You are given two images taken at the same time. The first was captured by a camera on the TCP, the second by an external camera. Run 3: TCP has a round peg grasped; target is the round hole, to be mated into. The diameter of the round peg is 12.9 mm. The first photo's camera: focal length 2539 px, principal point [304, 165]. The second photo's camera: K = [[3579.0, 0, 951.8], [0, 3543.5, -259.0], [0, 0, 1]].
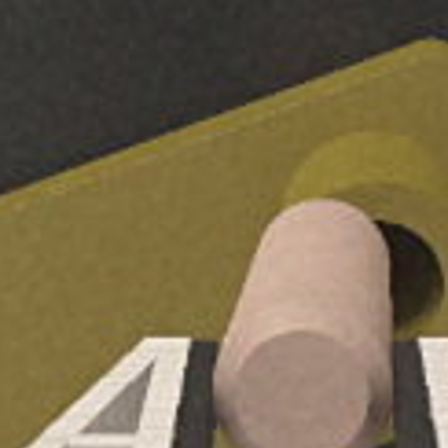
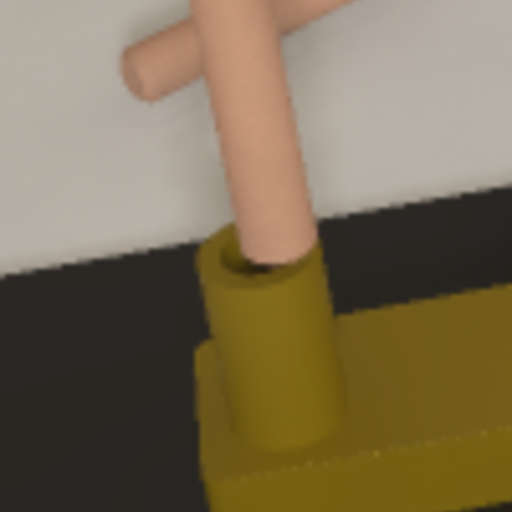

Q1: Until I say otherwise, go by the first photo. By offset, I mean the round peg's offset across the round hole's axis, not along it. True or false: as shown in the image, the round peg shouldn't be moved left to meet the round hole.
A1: True
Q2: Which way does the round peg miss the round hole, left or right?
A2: left
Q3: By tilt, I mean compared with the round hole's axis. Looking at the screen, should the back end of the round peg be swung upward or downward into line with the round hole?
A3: downward
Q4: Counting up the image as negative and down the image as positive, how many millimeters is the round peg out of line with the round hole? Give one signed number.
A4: -3.0 mm
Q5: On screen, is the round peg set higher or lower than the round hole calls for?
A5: higher
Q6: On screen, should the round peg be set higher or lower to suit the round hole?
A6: lower
